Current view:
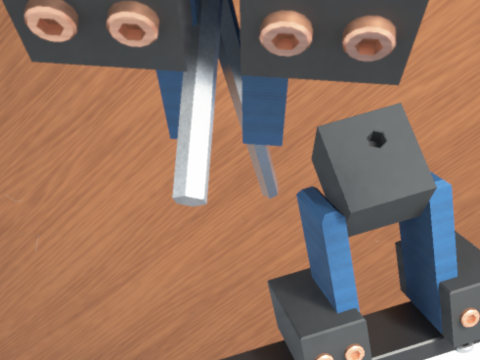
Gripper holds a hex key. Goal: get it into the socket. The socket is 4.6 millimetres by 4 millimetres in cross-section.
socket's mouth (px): x=376, y=138
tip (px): x=270, y=190
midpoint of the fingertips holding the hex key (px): x=232, y=82
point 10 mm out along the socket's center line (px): x=384, y=115
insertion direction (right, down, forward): [0.01, 0.26, 0.97]
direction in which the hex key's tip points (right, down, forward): [0.13, 0.14, 0.98]
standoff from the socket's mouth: 3.4 mm
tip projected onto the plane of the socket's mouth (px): x=270, y=197
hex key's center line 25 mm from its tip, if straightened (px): x=274, y=132
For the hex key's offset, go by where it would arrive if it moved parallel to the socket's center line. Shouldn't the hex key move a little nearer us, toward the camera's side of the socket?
No
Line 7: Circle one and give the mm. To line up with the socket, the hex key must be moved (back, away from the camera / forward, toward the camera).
Back, away from the camera, 20.1 mm
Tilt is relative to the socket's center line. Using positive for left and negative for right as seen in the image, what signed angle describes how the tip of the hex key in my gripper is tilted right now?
-5°
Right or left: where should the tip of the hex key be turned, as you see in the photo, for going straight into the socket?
left
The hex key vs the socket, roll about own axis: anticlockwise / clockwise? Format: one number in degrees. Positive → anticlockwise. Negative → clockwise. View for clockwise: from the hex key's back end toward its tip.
-22
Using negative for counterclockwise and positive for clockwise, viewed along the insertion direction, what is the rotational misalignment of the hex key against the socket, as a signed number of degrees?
+22°
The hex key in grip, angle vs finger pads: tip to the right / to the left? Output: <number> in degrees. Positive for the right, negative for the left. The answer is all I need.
7
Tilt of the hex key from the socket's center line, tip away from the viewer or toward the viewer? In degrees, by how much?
away, 8 degrees
